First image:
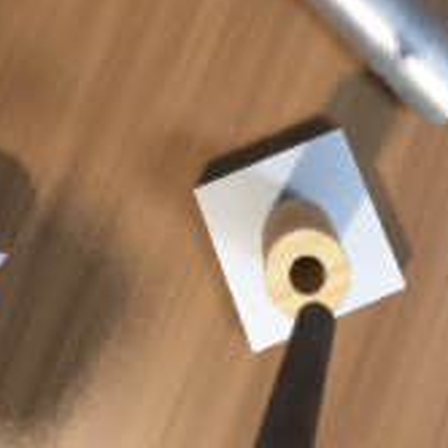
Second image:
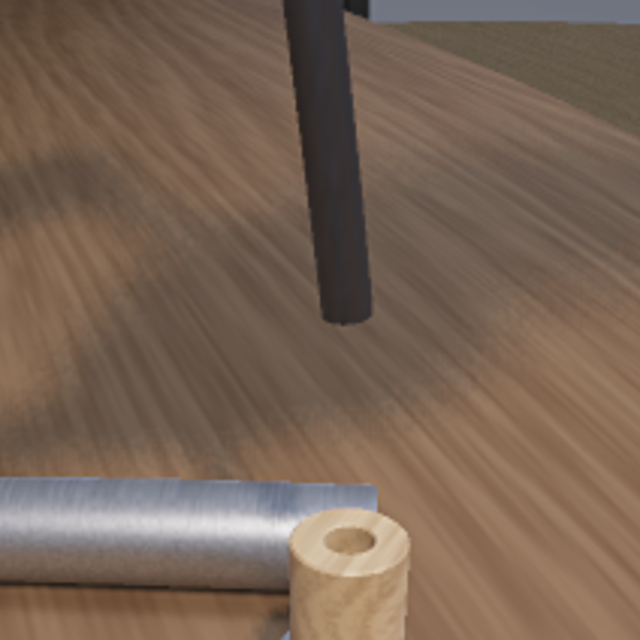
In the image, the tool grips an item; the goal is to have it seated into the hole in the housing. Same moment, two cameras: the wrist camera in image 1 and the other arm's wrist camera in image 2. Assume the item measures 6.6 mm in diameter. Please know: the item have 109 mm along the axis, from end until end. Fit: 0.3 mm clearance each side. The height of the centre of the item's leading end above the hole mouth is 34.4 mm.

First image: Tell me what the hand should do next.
Swing the item's rear end 8° right, pivoting on its tip. Shift the item 0.7 mm right and 0.5 mm down in the image. Then guide it straight in.
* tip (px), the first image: [315, 323]
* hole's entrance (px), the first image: [307, 274]
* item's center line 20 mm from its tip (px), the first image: [305, 362]
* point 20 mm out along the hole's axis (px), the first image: [314, 302]
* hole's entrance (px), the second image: [349, 539]
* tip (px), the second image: [347, 312]
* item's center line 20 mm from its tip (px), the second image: [331, 166]
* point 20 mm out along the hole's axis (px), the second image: [352, 413]
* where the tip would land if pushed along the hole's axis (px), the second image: [343, 539]
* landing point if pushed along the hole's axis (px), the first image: [303, 271]
